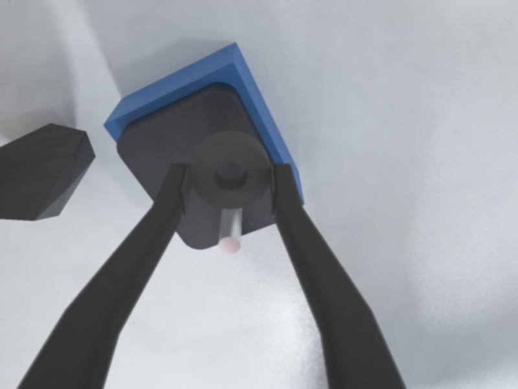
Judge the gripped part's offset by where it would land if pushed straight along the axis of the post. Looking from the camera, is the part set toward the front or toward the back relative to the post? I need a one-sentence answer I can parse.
It is set toward the front.
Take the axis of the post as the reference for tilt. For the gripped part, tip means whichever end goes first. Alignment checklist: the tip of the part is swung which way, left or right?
left
